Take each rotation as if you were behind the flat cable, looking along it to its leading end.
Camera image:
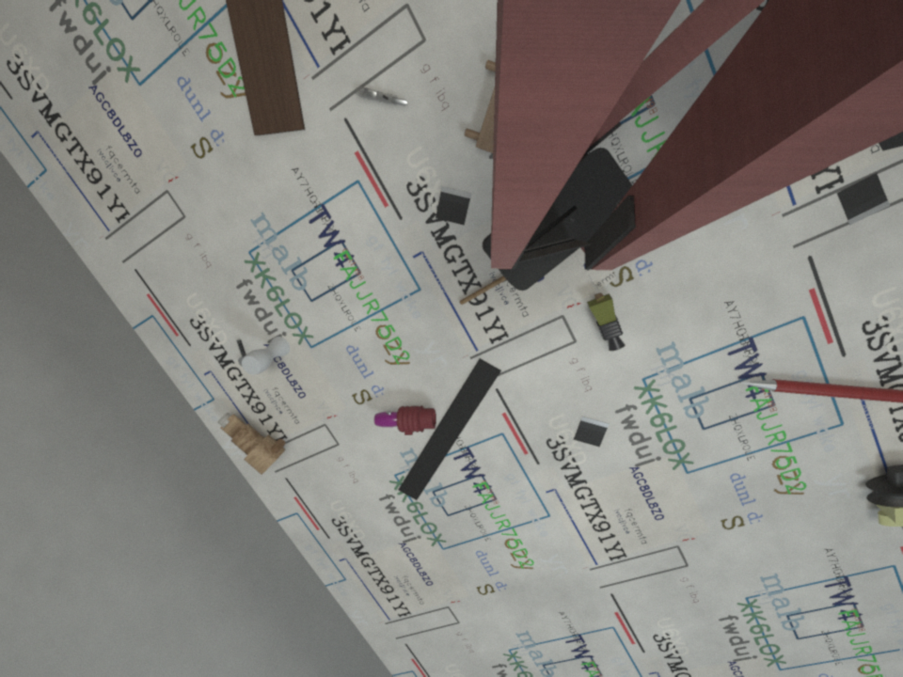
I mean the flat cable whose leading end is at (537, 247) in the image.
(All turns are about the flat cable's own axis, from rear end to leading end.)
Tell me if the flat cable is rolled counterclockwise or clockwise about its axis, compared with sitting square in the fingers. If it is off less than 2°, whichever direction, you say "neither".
Counterclockwise
